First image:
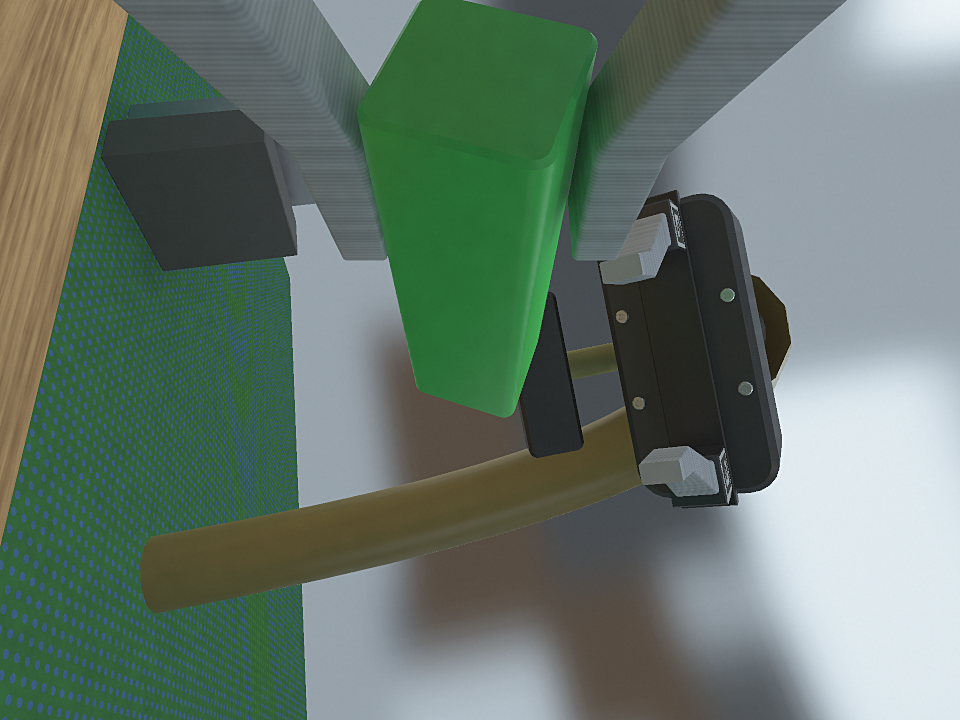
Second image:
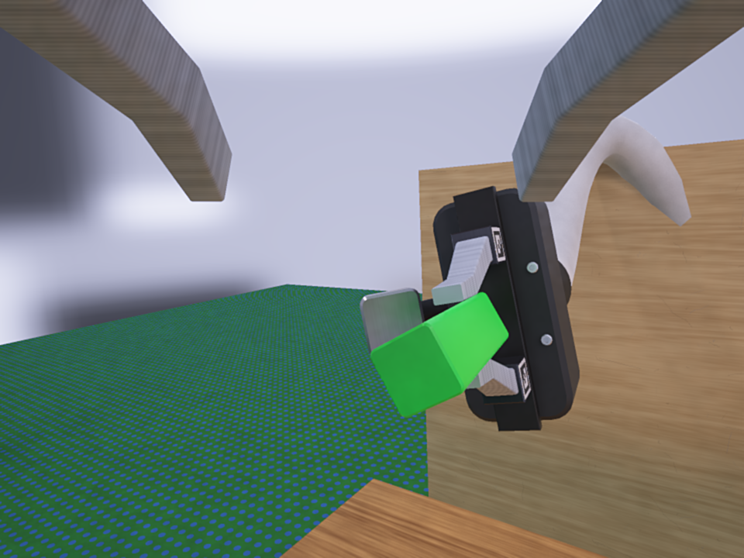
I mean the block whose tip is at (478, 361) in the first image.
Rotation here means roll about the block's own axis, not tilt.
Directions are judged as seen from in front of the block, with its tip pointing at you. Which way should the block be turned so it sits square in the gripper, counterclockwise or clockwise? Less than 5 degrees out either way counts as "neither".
clockwise
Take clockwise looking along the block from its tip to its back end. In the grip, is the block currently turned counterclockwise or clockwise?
counterclockwise
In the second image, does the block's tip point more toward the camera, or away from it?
toward
